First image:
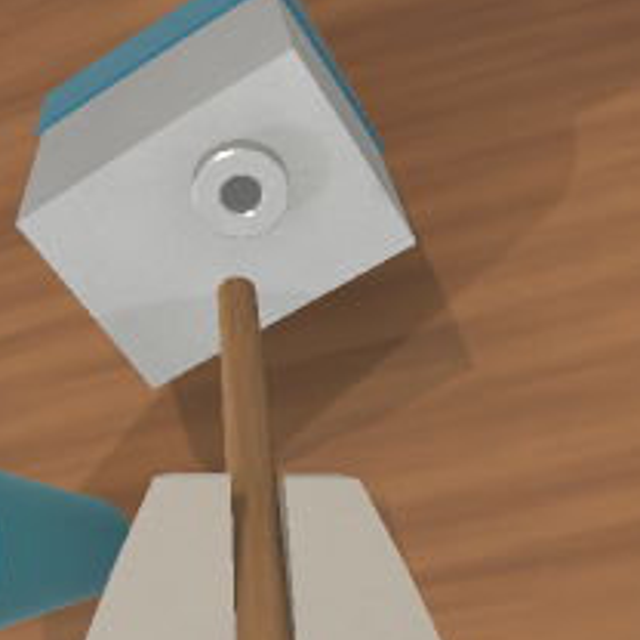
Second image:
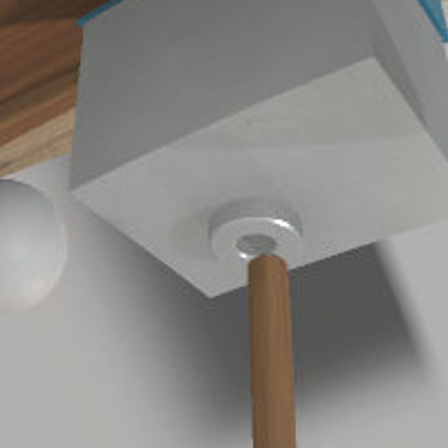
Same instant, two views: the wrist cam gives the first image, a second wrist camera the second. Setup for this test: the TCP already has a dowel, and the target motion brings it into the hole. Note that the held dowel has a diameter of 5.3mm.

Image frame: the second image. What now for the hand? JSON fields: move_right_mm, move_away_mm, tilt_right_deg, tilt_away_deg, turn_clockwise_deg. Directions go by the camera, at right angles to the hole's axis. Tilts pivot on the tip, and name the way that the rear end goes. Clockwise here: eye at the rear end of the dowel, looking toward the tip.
{"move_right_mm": -1.5, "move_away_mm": 9.9, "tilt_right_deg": 0, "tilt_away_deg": -1, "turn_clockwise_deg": 0}
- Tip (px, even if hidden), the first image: (236, 291)
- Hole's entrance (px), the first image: (241, 195)
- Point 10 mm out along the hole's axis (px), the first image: (245, 227)
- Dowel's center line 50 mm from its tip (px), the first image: (255, 529)
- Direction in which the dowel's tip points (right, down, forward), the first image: [0.04, -0.59, 0.81]
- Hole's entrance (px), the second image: (255, 246)
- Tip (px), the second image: (267, 262)
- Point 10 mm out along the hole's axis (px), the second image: (257, 303)
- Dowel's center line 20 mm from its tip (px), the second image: (272, 397)
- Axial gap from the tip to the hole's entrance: 10 mm
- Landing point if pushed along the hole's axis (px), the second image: (264, 206)
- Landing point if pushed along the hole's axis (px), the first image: (233, 258)
